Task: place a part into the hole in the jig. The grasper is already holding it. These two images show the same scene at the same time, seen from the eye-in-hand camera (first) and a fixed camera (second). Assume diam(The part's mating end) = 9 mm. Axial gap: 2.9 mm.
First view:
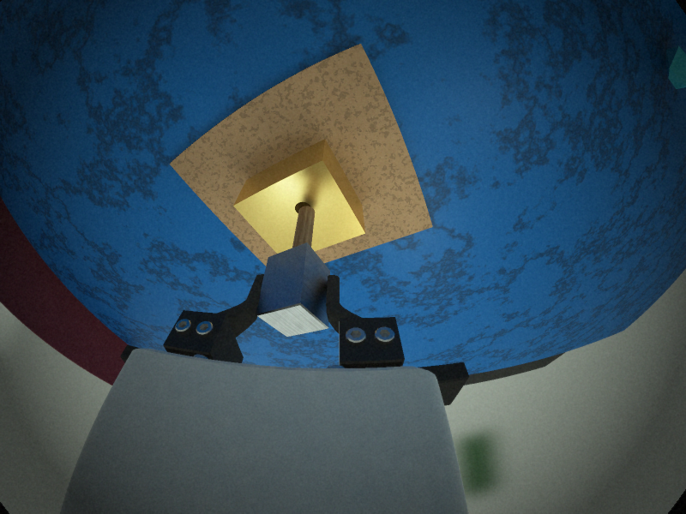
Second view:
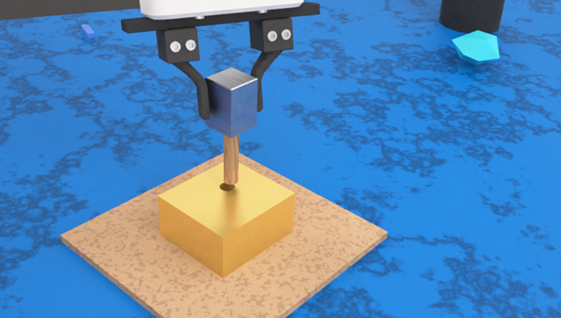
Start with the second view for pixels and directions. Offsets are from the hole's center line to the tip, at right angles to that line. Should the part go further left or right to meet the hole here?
left

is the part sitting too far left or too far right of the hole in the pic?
too far right

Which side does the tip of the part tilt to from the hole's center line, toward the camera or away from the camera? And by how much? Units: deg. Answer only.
0 degrees

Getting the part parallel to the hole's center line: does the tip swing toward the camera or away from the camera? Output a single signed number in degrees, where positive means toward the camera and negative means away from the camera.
0

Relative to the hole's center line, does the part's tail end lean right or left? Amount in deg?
0 degrees
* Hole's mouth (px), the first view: [303, 208]
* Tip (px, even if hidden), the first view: [307, 211]
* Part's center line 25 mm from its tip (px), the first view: [302, 243]
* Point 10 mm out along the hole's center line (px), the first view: [301, 219]
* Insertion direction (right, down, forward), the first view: [0.00, -0.72, 0.69]
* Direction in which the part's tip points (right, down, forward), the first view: [0.00, -0.72, 0.69]
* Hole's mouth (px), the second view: [227, 186]
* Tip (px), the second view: [231, 181]
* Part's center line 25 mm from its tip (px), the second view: [231, 145]
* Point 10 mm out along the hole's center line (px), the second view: [227, 172]
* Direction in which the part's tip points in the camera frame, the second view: [-0.04, 0.85, 0.53]
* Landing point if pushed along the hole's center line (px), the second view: [231, 185]
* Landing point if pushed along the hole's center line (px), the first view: [307, 208]
